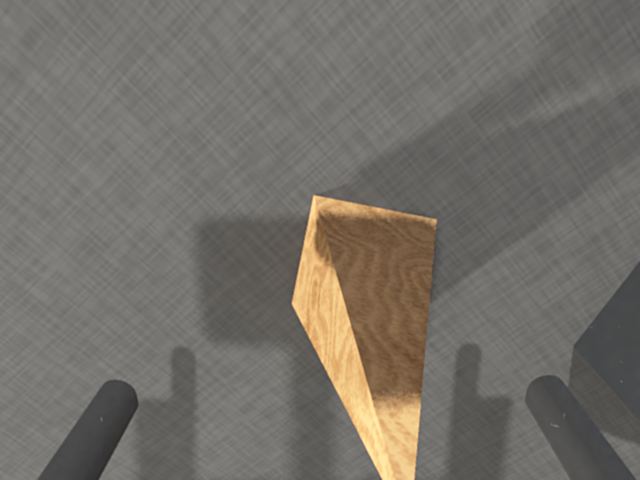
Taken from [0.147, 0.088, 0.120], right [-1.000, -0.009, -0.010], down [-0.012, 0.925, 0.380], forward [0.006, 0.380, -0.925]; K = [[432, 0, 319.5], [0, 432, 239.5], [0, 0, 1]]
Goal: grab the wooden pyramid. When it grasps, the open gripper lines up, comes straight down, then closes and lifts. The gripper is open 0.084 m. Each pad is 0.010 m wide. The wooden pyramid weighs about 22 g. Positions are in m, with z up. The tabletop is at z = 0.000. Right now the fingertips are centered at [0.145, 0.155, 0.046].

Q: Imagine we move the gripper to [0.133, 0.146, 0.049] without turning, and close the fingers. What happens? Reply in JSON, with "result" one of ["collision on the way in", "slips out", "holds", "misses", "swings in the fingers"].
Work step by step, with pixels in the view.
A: Open fingertips: [184, 373] and [598, 368]
Their height above the table: 0.049 m
Way in: clear.
The fingers overlap it by 0.027 m from their tips.
Width at the pads: 0.015 m
Once gripped, the pads press on it about 15° from head-on.
Weight: about 22 g
Center of mass: [367, 296], 0.001 m horizontally from the middle of where it's gripped
The pads can hold that.
Answer: {"result": "holds"}

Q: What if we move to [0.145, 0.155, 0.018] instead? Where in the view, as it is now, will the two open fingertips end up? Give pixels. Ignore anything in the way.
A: [178, 323] and [481, 320]

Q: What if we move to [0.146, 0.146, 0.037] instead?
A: [142, 336] and [508, 331]

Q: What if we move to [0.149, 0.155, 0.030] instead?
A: [146, 350] and [480, 346]
